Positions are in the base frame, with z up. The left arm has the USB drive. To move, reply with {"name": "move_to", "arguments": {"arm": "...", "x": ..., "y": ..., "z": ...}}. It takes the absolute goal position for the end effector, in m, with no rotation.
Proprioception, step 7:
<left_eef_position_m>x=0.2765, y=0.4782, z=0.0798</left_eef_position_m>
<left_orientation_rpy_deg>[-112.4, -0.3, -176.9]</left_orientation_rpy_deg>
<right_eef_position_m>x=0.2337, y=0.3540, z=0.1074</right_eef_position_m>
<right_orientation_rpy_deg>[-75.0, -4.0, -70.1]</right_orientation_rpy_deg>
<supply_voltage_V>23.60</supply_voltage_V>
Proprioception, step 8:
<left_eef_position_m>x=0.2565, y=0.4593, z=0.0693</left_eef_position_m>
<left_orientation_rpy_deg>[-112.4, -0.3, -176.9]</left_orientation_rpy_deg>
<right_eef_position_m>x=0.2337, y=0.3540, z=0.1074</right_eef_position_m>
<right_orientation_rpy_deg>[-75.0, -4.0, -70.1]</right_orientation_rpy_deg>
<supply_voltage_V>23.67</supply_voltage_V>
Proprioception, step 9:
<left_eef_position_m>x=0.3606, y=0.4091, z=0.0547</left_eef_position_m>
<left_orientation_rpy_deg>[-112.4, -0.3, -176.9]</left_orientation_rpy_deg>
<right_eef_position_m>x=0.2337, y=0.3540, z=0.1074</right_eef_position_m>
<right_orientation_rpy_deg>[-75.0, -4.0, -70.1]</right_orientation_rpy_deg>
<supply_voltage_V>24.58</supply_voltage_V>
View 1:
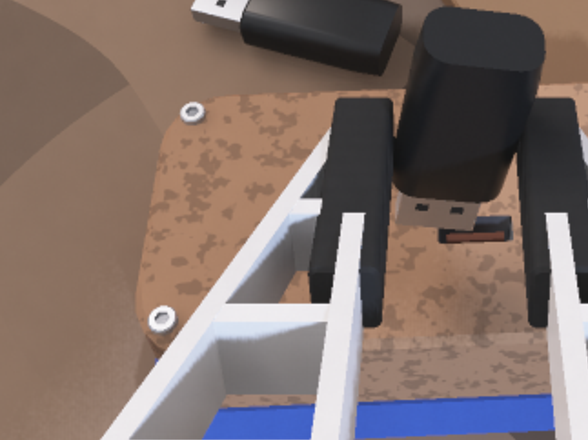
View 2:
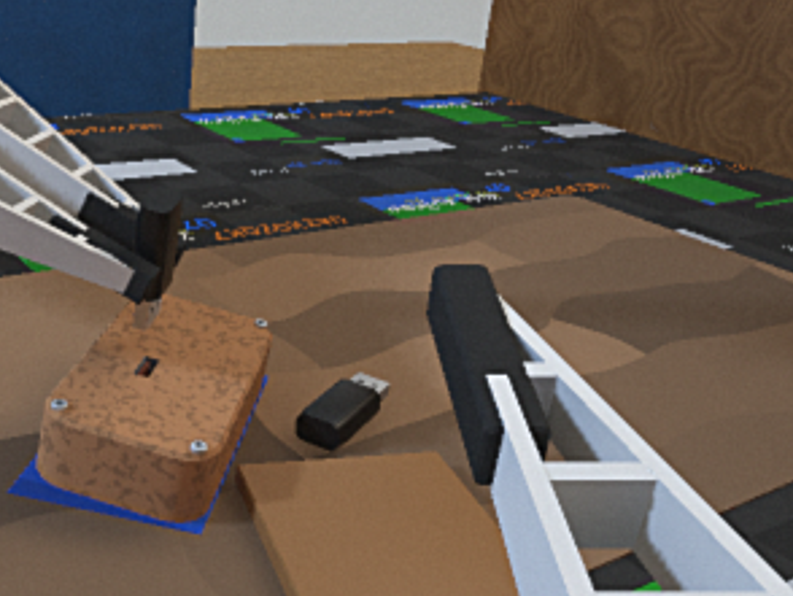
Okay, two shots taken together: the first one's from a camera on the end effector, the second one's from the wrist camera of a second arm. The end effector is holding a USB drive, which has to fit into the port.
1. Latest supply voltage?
24.58 V
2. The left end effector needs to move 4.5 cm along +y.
{"name": "move_to", "arguments": {"arm": "left", "x": 0.3606, "y": 0.4541, "z": 0.0547}}
